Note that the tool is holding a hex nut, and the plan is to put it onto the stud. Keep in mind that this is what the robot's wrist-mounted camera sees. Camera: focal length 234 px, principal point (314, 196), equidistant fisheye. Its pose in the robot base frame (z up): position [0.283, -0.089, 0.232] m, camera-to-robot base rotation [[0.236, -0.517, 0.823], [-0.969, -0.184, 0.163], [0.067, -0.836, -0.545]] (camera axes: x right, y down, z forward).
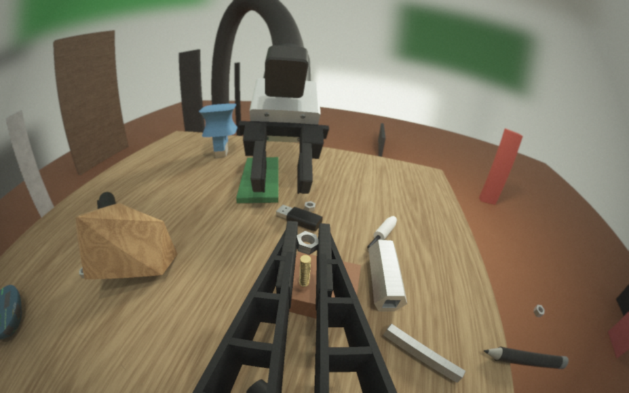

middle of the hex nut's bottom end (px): (306, 246)
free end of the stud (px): (305, 258)
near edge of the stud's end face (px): (305, 262)
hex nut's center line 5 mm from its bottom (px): (307, 239)
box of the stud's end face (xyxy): [300, 254, 311, 262]
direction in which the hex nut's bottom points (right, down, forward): [-0.20, 0.82, 0.54]
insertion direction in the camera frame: [-0.07, 0.84, 0.54]
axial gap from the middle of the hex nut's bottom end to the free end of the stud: 14 mm
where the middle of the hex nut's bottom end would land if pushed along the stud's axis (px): (304, 265)
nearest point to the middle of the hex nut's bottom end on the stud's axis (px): (306, 240)
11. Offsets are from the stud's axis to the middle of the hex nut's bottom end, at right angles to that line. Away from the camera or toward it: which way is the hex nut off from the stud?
toward
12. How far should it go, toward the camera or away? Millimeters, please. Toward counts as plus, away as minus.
-4 mm
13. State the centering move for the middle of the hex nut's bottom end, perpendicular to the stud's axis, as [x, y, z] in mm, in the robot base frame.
[4.4, 0.8, 0.0]
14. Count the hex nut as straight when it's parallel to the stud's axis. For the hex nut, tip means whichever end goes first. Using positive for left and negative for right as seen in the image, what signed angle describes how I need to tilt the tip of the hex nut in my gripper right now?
-8°
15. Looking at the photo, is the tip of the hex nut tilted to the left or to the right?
To the left.
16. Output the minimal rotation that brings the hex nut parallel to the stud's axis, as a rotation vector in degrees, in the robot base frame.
[-8, -1, 0]
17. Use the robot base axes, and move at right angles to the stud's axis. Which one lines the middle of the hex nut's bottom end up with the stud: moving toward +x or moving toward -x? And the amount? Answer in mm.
+x, 4 mm
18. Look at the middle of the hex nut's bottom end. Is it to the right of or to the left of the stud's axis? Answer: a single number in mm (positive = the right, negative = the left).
0
